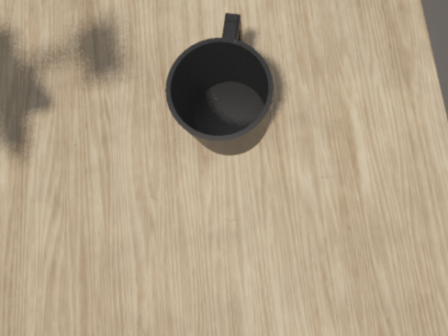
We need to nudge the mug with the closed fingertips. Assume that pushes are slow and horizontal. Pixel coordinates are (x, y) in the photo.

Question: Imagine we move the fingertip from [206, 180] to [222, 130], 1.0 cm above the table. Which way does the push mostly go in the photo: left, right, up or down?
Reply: up

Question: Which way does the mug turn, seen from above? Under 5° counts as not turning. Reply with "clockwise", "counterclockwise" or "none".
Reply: none
